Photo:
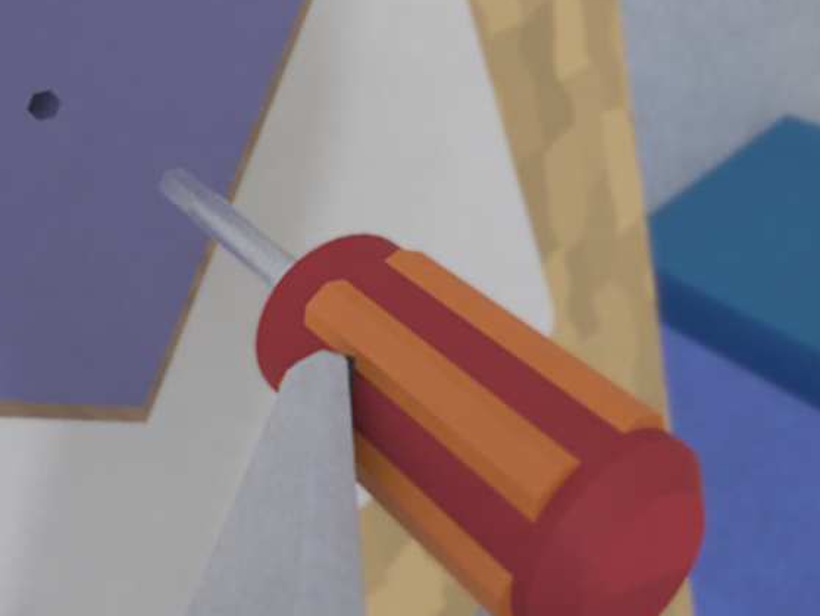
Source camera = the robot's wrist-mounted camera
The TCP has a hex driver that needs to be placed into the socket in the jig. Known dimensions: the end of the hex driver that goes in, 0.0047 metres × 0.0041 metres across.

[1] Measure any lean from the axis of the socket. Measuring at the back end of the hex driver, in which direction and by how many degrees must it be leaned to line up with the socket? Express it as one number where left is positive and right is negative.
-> -2°
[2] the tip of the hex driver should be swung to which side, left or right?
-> left
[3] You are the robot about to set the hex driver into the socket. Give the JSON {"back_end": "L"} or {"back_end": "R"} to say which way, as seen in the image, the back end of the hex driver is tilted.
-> {"back_end": "L"}
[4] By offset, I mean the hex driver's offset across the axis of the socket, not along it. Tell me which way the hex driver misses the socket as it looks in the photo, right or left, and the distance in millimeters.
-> Right, 6 millimeters
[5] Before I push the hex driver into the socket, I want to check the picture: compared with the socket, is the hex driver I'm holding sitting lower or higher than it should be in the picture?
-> lower
